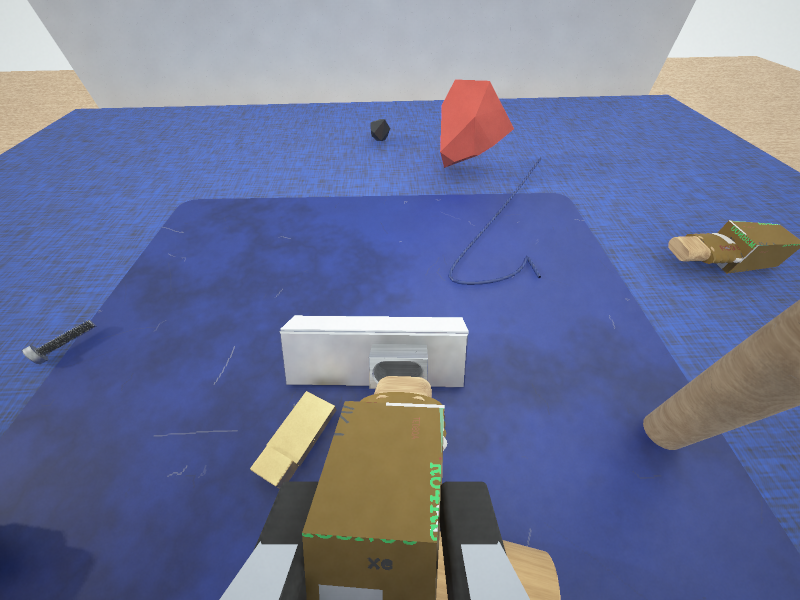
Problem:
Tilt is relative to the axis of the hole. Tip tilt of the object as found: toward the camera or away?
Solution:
As found, the tip is tilted 6° away from the camera.
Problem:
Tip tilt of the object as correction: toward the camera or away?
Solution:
As correction, the tip should be tilted 6° toward the camera.
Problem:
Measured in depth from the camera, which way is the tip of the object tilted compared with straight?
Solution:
Away from the camera
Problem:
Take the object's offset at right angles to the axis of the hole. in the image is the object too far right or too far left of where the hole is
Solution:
too far right
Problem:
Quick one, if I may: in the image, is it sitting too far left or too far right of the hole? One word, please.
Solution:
right
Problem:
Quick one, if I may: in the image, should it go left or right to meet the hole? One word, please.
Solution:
left
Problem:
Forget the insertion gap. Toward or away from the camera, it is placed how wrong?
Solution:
Too much toward the camera
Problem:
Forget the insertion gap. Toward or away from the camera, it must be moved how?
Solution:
Away from the camera
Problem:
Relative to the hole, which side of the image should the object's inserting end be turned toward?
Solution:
Left
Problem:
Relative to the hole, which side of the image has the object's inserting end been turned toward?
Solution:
Right
